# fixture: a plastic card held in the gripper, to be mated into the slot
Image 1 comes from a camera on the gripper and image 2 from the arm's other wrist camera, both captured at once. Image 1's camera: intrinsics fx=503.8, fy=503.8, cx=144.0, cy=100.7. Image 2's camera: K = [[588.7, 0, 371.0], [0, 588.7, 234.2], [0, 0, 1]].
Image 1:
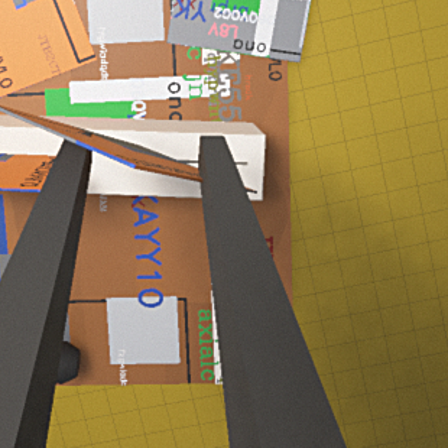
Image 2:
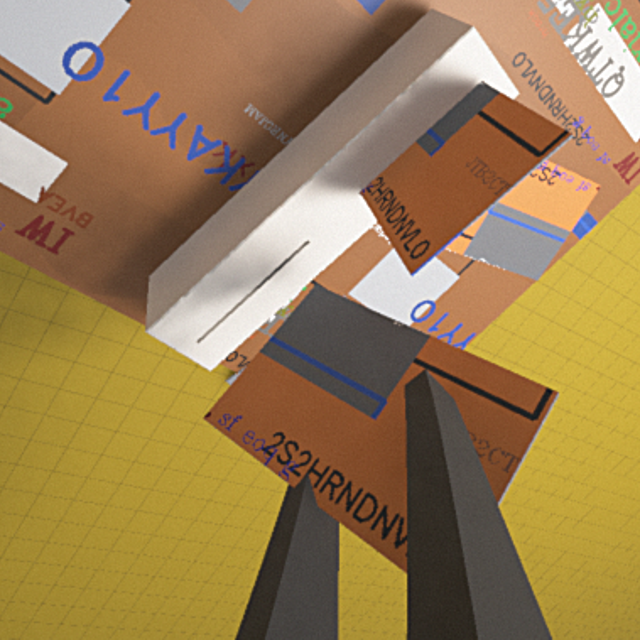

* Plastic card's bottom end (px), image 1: (194, 167)
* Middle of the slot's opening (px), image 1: (185, 161)
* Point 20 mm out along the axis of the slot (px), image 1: (187, 173)
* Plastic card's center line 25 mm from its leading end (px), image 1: (164, 159)
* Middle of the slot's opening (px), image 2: (252, 292)
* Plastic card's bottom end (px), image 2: (262, 347)
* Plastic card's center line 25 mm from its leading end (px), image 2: (318, 380)
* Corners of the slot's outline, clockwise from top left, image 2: (197, 340), (305, 241), (308, 243), (200, 342)
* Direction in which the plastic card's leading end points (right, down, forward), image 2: [-0.76, -0.26, 0.60]
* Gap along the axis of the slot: 25 mm
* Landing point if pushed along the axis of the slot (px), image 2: (254, 302)
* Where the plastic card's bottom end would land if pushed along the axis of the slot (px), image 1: (191, 153)

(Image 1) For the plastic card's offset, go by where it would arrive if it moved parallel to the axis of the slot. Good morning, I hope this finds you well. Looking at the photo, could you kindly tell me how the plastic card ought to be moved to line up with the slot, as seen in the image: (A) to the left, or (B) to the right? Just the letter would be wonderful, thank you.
A

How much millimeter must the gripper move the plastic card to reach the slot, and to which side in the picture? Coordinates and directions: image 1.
3 mm to the left

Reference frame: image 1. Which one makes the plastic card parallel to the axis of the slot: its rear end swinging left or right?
Right

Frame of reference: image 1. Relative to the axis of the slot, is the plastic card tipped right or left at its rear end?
Left

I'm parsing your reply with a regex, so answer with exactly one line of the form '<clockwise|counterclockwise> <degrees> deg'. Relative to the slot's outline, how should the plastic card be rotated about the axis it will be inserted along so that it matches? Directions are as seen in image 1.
counterclockwise 15 deg

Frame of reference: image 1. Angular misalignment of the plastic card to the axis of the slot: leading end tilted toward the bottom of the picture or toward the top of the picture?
Down

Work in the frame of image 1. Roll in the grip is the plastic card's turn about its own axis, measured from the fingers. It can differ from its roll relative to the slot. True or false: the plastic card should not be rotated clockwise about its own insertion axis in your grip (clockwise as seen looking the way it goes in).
True

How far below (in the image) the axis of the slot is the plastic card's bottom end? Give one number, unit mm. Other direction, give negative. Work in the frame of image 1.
-3

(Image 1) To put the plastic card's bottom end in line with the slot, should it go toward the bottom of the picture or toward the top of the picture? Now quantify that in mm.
3 mm down
